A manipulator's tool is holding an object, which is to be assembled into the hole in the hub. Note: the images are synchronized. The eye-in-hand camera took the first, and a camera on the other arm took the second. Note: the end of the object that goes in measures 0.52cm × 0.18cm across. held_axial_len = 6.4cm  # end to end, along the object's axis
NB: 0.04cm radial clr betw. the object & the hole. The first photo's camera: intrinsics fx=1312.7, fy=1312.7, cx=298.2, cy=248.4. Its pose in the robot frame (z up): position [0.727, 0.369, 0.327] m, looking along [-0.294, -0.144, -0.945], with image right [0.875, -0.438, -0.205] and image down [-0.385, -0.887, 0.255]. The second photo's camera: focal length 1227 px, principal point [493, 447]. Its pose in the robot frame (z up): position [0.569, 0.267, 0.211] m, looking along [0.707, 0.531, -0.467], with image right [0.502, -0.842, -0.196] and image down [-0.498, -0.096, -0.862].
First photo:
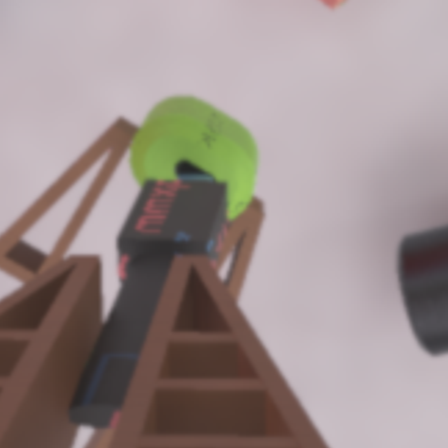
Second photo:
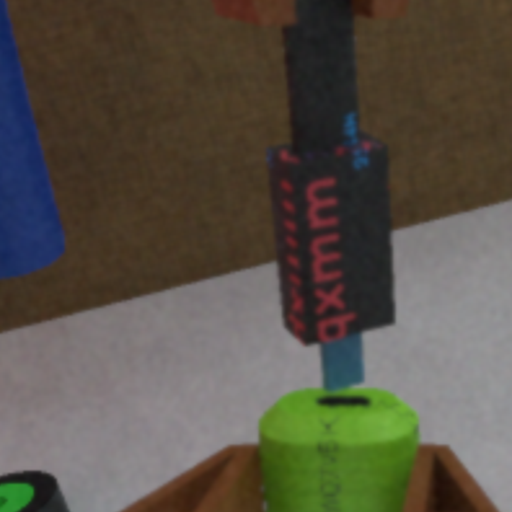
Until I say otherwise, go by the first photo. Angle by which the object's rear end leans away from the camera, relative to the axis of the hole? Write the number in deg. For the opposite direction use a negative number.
+6

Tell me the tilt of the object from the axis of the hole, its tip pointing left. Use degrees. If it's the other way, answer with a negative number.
-1

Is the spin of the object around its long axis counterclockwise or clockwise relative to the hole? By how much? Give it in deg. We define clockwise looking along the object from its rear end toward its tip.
31 deg counterclockwise

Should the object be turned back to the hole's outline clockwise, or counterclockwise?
clockwise
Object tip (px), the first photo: [194, 181]
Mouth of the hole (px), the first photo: [195, 176]
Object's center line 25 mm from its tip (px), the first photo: [167, 252]
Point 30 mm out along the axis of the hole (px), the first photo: [174, 240]
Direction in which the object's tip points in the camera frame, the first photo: [0.06, -0.39, 0.92]
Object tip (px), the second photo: [344, 385]
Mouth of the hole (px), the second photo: [343, 400]
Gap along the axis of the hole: 2.0 mm
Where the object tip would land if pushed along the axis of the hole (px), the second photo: [344, 401]
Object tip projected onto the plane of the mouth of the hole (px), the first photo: [196, 177]

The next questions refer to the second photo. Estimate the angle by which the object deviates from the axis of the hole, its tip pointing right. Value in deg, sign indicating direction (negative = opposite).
+1
